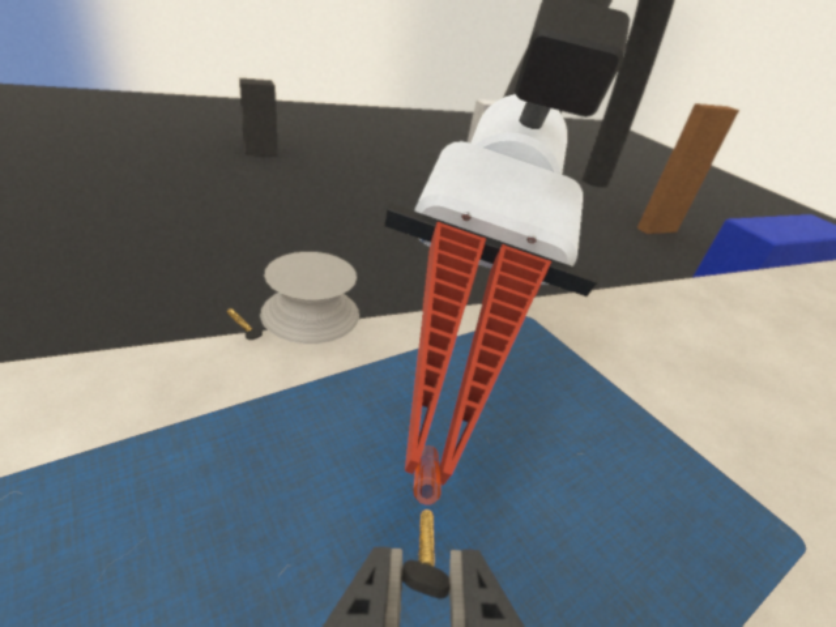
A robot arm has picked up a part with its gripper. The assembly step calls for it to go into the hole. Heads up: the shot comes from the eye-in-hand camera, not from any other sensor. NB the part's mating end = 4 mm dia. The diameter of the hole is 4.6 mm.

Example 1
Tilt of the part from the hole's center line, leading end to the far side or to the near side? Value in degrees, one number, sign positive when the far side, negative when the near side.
0

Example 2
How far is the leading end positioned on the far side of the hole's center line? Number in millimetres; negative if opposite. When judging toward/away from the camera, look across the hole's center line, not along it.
4.8

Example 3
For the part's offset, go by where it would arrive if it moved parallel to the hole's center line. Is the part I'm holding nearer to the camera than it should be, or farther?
It's farther than it should be.

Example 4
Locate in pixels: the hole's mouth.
(427,491)

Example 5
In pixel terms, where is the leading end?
(427,515)

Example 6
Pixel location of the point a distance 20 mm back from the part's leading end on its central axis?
(426,549)

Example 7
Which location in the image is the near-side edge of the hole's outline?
(427,484)

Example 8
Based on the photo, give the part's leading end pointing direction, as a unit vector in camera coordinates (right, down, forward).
[0.03, 0.00, 1.00]

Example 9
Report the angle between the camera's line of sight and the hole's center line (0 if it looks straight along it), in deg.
21

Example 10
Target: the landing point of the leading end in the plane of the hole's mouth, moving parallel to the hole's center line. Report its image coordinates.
(427,506)

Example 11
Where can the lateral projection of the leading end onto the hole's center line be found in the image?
(427,500)
